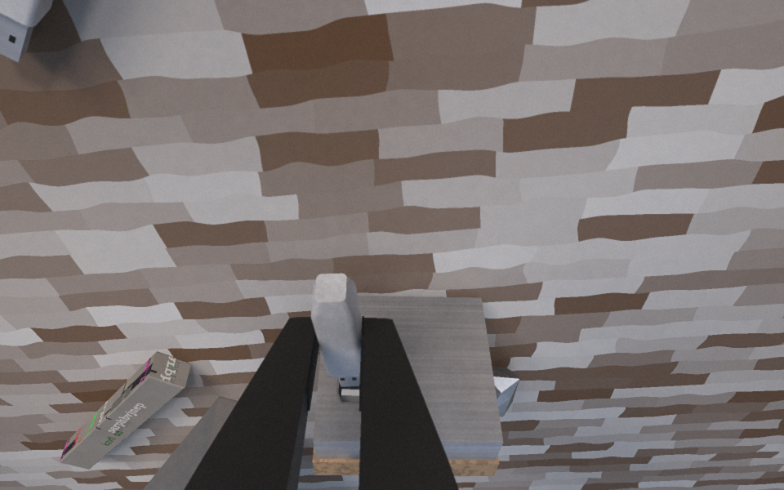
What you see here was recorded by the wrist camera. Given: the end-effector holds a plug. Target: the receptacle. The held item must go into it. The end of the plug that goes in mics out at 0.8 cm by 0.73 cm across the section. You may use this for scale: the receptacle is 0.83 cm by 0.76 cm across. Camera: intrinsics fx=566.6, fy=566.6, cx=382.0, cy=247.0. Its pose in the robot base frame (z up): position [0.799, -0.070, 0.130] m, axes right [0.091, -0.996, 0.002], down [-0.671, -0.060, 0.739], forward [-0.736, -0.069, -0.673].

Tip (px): [350, 375]
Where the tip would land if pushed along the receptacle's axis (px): [351, 393]
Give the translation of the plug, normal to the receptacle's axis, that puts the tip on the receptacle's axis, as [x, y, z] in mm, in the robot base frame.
[0.0, 0.0, -0.9]
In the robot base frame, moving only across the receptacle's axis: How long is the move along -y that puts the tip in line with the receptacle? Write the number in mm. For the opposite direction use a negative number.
0.0
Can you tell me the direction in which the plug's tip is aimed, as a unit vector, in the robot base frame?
[-0.99, -0.14, -0.10]
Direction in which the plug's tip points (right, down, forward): [0.05, 0.60, 0.80]
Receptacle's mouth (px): [351, 391]
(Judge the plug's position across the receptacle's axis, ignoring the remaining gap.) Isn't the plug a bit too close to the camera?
Yes
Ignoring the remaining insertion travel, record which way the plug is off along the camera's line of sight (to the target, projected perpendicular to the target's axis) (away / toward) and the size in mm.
Toward, 0.9 mm
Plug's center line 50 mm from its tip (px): [331, 288]
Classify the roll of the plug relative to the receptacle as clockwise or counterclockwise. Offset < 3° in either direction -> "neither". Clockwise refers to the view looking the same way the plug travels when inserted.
neither
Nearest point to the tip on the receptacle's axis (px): [350, 373]
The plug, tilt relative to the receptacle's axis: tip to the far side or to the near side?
Far side
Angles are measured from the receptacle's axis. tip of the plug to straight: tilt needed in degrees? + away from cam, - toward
-5°
